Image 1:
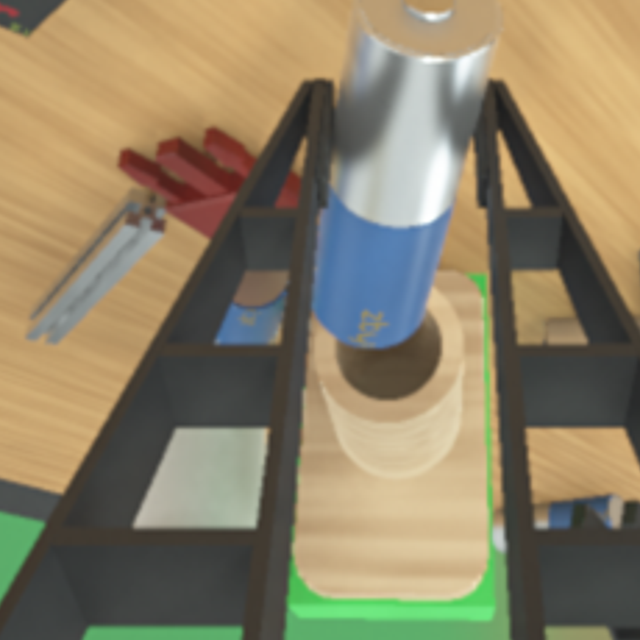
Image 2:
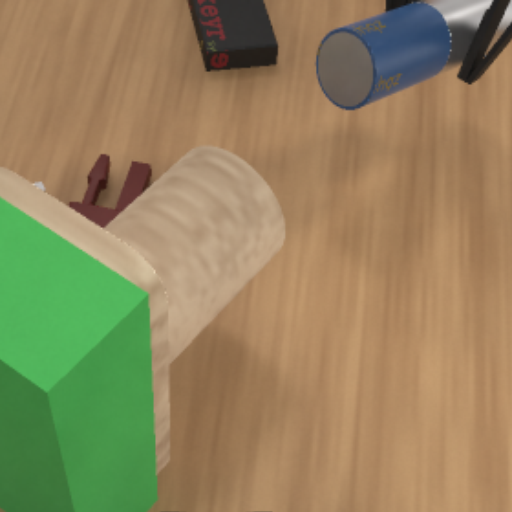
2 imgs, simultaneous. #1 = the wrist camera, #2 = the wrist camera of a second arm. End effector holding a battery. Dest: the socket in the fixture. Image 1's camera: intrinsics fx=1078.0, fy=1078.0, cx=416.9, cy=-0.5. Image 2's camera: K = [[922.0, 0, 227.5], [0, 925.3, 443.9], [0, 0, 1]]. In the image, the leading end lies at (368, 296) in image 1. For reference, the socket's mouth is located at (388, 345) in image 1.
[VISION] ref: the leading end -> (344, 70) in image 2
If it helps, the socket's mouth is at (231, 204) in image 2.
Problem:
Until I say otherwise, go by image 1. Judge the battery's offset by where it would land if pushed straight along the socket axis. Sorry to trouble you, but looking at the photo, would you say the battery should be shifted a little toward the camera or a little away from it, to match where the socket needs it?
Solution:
away
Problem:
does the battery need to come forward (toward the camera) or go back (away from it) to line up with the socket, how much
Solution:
back, 7.7 mm
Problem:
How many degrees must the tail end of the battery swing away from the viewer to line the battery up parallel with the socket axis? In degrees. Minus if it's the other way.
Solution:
-11
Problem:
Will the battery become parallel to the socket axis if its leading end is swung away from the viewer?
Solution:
yes
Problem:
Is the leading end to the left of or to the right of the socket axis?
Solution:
left
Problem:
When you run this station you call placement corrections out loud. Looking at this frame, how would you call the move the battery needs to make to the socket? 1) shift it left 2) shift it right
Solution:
2
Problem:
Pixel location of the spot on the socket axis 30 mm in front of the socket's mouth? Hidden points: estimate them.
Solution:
(382, 296)
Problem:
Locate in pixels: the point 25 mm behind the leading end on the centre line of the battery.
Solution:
(386, 209)
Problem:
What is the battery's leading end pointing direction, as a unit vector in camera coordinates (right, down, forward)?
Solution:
[-0.15, 0.75, 0.65]
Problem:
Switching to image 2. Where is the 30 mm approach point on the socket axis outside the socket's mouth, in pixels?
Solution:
(299, 139)
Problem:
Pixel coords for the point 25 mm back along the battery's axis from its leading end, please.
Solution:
(400, 49)
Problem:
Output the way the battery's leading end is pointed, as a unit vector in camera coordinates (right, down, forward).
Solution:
[-0.70, 0.46, -0.55]
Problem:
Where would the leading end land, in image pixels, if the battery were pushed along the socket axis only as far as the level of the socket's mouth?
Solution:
(229, 179)
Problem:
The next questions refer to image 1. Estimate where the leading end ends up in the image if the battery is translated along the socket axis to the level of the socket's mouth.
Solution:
(382, 382)
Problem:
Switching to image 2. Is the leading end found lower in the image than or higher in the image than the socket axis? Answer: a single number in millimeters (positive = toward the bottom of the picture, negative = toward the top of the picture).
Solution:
-4.8
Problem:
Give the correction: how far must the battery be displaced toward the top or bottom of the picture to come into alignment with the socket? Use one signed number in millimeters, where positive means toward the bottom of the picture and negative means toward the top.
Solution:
+4.8 mm
